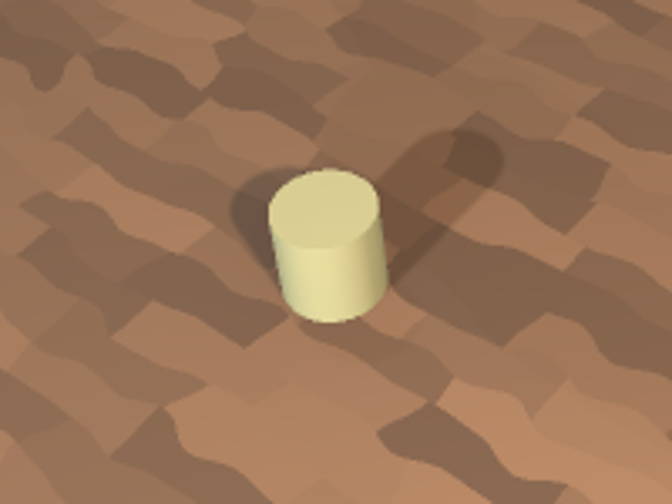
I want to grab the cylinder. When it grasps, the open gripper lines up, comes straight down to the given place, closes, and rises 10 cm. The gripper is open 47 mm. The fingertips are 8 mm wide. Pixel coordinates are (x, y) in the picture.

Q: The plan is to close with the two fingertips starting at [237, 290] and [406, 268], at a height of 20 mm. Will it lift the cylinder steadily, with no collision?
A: No.
